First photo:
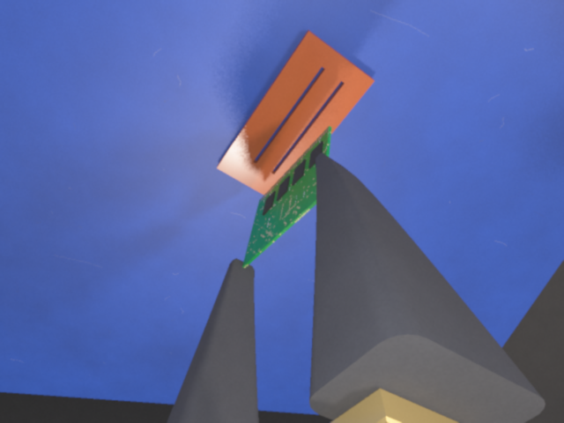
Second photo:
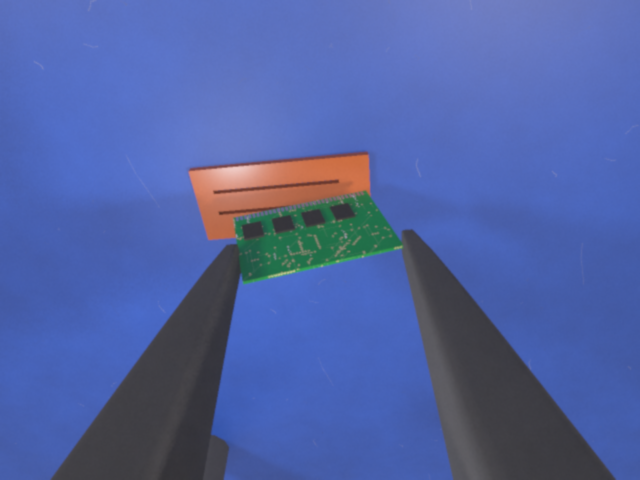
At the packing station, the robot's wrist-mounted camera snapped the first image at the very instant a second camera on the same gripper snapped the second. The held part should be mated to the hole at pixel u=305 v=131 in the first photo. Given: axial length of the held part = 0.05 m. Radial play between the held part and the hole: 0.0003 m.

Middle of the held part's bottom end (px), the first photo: (292, 167)
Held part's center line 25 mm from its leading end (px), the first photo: (286, 198)
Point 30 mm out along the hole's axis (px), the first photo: (308, 154)
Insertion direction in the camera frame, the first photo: [0.00, -0.57, 0.82]
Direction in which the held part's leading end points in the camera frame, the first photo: [0.14, -0.71, 0.69]
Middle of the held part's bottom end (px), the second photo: (300, 204)
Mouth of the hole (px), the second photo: (275, 186)
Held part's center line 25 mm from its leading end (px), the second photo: (311, 231)
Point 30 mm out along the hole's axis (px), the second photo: (270, 216)
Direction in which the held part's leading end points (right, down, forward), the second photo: [-0.23, -0.54, 0.81]
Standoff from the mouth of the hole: 21 mm
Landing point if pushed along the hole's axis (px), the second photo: (302, 184)
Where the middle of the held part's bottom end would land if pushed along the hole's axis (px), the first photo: (291, 149)
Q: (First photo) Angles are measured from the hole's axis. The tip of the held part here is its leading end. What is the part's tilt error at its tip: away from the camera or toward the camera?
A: The tip is off by 10° toward the camera.
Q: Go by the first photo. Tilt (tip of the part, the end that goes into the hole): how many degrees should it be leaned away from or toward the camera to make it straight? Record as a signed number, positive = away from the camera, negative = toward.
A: 10°
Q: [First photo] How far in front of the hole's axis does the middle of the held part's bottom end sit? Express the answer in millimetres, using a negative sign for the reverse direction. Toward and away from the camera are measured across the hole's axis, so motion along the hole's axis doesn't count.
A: -11
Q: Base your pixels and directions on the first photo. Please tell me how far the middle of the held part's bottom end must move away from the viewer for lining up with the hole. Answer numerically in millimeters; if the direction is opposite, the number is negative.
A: -11
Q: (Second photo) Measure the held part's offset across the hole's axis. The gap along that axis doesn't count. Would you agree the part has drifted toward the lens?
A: Yes
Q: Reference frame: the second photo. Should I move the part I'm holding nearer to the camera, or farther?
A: I should move it farther.
